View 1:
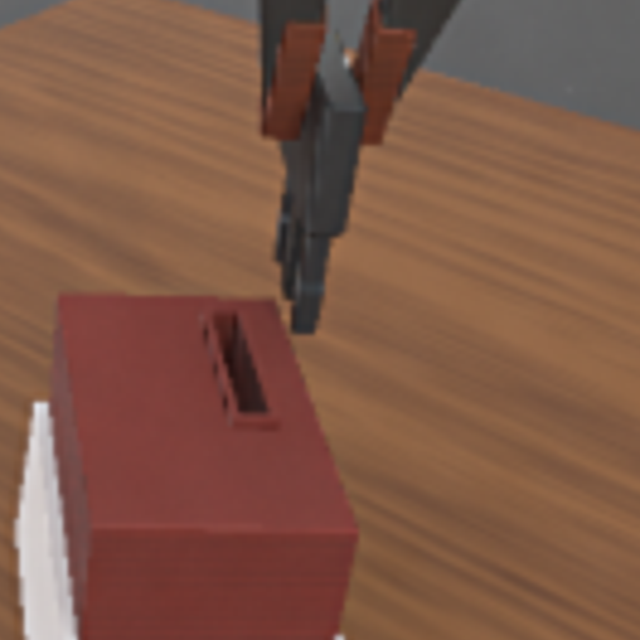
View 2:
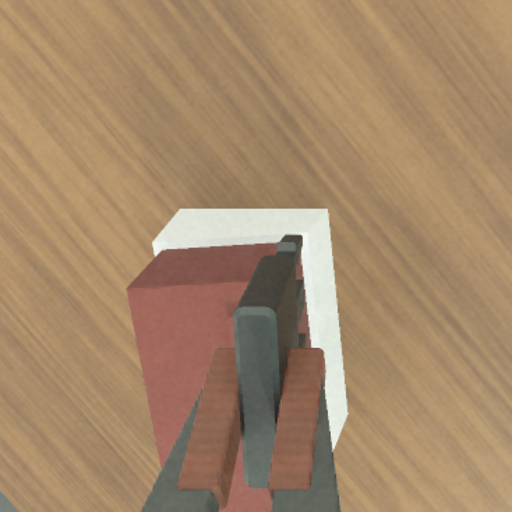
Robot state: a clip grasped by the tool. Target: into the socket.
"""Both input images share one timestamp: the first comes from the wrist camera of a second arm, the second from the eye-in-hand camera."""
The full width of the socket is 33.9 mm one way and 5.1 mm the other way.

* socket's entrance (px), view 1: [238, 361]
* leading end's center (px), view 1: [293, 293]
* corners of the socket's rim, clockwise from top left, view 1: [209, 312], [237, 312], [270, 415], [239, 414]
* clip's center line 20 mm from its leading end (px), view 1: [310, 192]
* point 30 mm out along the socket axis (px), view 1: [262, 198]
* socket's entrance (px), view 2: [251, 380]
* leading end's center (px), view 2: [295, 290]
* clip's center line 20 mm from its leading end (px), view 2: [281, 333]
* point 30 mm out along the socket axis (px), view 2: [219, 466]
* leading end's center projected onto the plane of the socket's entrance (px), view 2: [295, 290]
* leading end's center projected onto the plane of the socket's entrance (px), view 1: [293, 294]

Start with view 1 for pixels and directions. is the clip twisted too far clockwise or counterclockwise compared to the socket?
clockwise

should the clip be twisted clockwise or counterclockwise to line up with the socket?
counterclockwise

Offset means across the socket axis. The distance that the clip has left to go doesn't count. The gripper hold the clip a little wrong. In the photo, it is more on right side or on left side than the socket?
Right side

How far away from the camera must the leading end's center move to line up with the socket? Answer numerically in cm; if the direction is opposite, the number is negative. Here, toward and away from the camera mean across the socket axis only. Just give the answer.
-2.72

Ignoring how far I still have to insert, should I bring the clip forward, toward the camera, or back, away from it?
I should bring it forward.
